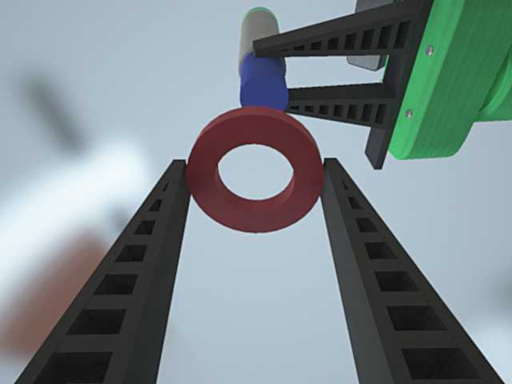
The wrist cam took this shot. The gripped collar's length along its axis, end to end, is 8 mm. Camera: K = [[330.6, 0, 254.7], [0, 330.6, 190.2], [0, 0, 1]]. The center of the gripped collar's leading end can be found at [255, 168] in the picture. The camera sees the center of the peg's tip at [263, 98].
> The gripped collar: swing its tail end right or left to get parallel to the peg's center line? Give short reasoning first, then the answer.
Leading end at [255, 168]
10 mm back along its center line: [254, 184]
If it were straight, that would be at [255, 187]
The difference has a component of 1.5 px left
At about 3.07 px/mm, that's 1.5 / 3.07 = 0.5 mm
Its tail end leans asin(0.5 / 10) = 3° that way, so its leading end points right
So: right
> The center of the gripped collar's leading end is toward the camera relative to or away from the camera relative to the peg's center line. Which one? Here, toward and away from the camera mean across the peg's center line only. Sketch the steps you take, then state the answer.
Leading end at [255, 168], peg at [263, 98]
Gap along the axis ≈ 59.7 mm
Pushed straight on, it lands at [254, 93]
Its miss has a component of 4.8 px toward the camera
Scale that way ≈ 1.93 px/mm
Offset = 4.8 / 1.93 = 2.5 mm
So: toward
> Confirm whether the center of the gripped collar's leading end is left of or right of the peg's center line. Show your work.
Leading end at [255, 168], peg at [263, 98]
Gap along the axis ≈ 59.7 mm
Pushed straight on, it lands at [254, 93]
Its miss has a component of 9.1 px left
Scale that way ≈ 2.05 px/mm
Offset = 9.1 / 2.05 = 4.4 mm
So: left
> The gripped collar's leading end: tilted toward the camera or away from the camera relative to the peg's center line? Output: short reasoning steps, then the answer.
If it were straight, the gripped collar would be seen about 38° from end-on
It's seen about 29° from end-on
Its tail end leans 38 - 29 = 9° toward the camera, so its leading end points away from the camera
So: away
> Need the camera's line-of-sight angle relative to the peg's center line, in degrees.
26
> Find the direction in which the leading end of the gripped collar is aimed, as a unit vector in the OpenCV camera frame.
[0.05, -0.55, 0.84]
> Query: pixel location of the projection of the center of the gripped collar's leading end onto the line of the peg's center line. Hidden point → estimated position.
[268, 173]
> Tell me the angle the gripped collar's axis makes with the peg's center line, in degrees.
9
